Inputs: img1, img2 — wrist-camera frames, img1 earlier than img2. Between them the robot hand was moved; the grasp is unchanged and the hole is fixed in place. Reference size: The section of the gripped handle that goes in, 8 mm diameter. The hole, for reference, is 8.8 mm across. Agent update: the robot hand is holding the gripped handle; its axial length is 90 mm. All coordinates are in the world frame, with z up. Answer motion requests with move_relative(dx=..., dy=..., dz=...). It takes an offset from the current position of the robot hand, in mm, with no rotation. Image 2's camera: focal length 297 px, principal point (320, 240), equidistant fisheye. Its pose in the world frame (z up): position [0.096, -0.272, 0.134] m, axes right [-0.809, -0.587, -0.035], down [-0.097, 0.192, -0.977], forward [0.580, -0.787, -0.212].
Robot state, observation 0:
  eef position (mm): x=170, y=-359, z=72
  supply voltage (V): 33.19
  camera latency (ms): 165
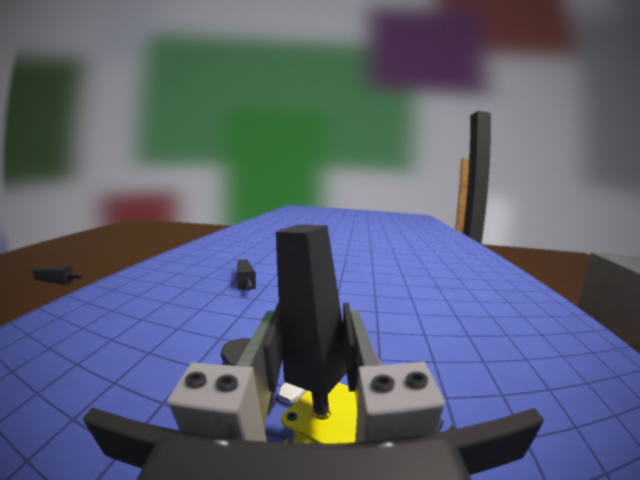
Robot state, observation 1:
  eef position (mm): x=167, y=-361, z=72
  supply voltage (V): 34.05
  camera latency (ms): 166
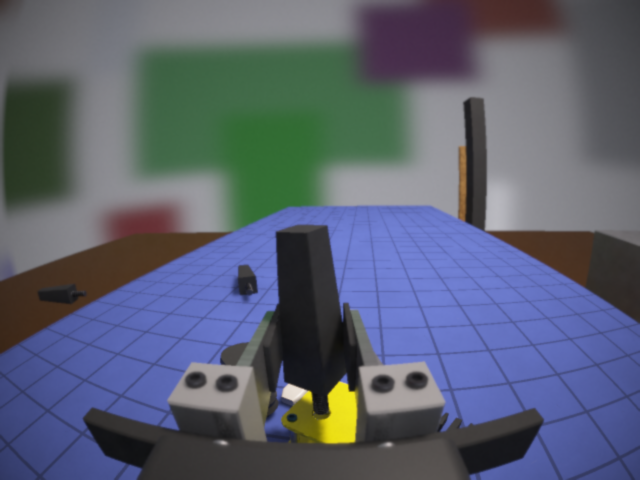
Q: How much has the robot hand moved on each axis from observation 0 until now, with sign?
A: x=-3, y=-2, z=0
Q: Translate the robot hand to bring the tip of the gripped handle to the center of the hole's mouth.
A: move_relative(dx=-1, dy=1, dz=0)
